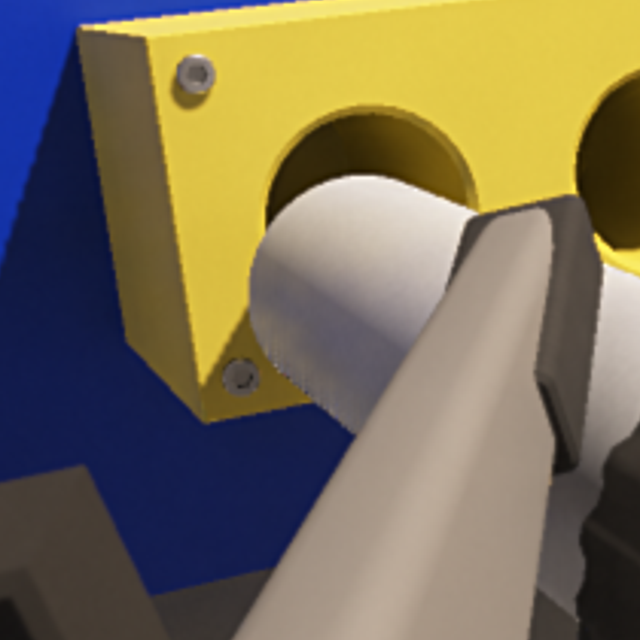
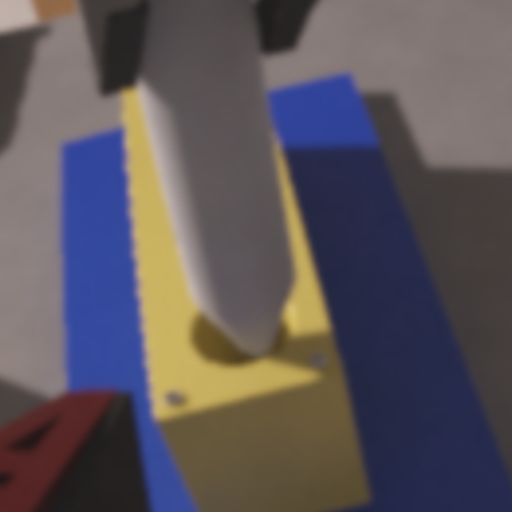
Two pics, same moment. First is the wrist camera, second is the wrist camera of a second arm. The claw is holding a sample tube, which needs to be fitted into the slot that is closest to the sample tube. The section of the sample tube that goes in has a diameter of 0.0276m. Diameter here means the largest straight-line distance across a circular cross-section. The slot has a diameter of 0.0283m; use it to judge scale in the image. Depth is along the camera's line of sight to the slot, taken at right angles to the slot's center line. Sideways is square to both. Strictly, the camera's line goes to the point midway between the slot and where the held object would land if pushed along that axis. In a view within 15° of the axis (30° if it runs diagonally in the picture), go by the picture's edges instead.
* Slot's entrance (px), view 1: (371, 218)
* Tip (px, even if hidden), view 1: (303, 254)
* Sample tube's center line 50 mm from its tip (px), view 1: (432, 331)
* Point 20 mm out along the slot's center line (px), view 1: (416, 236)
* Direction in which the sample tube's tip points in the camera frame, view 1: [-0.45, -0.18, 0.88]
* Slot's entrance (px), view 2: (241, 325)
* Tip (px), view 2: (258, 347)
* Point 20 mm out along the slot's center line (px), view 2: (226, 274)
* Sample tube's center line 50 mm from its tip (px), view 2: (226, 204)
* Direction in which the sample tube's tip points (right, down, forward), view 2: [0.02, 0.66, 0.75]
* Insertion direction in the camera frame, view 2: [0.06, 0.63, 0.78]
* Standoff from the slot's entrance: 0 mm
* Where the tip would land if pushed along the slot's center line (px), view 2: (258, 347)
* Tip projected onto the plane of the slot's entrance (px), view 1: (303, 254)

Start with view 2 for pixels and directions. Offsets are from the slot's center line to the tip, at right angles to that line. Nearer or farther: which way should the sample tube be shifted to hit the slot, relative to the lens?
Farther

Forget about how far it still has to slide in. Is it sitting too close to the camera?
Yes

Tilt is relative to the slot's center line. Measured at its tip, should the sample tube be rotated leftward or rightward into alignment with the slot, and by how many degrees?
Rightward, 2°

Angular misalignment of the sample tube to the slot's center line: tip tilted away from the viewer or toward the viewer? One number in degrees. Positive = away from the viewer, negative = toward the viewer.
-1
